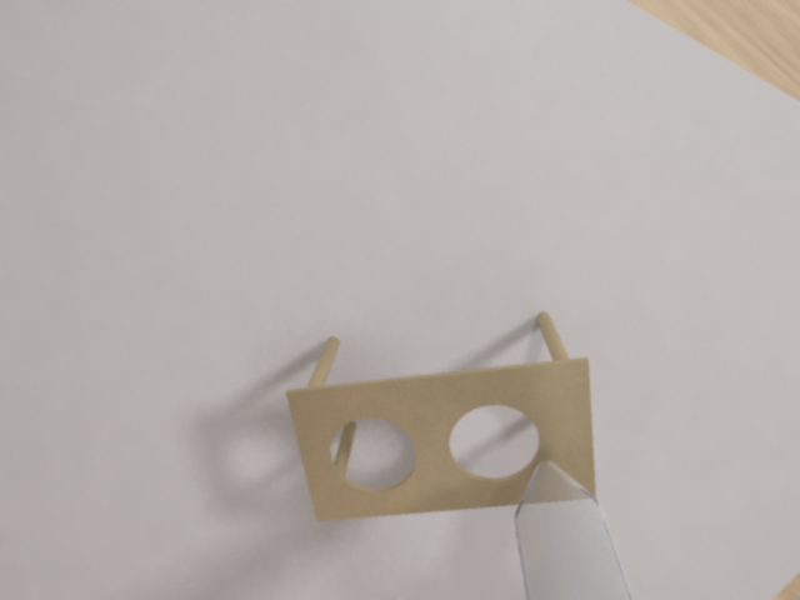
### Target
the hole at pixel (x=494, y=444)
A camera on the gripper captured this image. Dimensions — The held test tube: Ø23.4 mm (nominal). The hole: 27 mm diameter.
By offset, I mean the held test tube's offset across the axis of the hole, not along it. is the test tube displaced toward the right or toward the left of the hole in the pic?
toward the right
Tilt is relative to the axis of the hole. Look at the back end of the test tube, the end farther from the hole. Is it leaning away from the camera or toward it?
Away
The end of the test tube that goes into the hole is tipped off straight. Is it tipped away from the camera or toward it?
toward
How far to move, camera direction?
9 mm toward the camera.
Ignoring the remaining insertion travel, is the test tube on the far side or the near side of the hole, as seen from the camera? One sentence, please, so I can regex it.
It is on the far side.
